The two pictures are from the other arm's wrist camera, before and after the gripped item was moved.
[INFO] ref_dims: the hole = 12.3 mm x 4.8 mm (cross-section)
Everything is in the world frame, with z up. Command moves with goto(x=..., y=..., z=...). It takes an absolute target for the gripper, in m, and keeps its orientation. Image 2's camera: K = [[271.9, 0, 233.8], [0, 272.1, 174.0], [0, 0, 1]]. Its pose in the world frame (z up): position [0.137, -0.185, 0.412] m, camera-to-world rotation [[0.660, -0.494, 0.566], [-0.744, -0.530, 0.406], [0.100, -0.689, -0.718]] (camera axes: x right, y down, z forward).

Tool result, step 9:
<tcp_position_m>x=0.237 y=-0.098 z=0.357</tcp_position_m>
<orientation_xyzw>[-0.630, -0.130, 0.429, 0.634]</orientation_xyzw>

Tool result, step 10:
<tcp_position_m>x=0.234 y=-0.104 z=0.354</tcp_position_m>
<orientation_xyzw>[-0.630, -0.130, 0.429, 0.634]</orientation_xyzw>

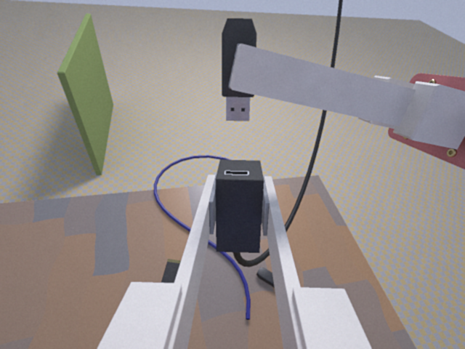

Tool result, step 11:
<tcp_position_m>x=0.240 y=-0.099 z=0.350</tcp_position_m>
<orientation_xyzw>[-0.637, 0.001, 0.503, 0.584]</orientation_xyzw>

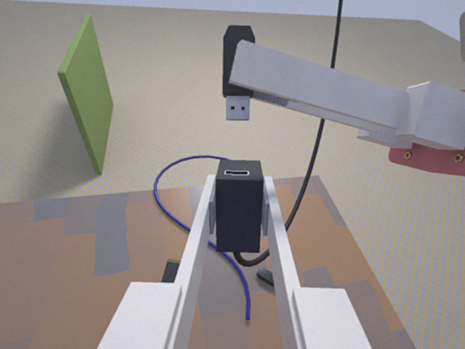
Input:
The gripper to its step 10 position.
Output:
goto(x=0.234, y=-0.104, z=0.354)
